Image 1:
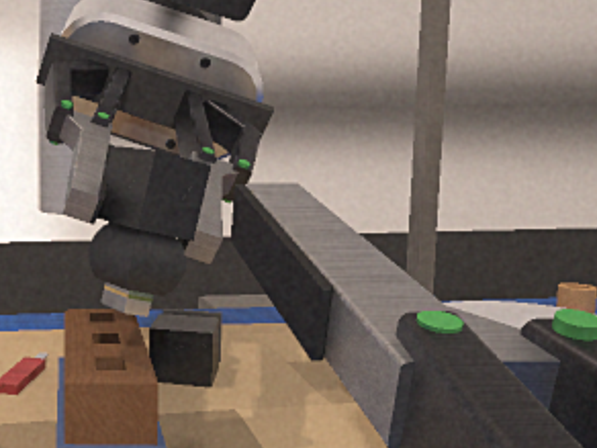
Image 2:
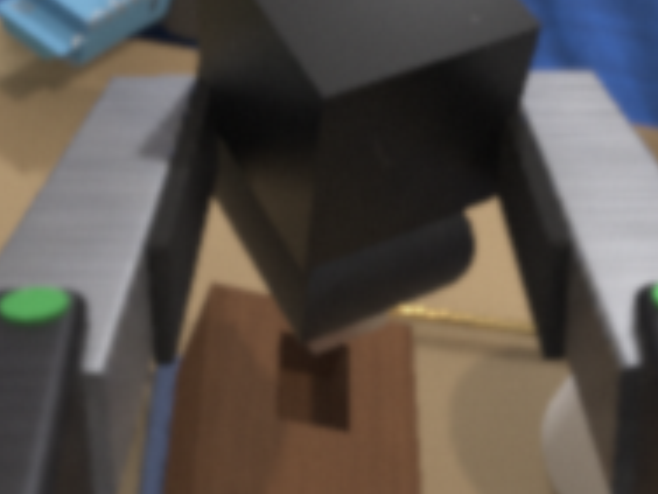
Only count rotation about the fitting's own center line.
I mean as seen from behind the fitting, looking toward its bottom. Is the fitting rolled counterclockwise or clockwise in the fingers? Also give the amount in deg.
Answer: Counterclockwise, 28°

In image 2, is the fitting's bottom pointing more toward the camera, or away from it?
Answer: Away

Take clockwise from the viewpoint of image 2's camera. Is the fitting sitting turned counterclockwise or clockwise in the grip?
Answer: Counterclockwise

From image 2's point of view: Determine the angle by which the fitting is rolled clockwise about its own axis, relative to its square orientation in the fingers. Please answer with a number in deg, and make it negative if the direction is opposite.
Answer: -28

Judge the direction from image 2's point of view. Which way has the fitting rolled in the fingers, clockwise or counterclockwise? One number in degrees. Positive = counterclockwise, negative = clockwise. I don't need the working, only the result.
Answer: 28
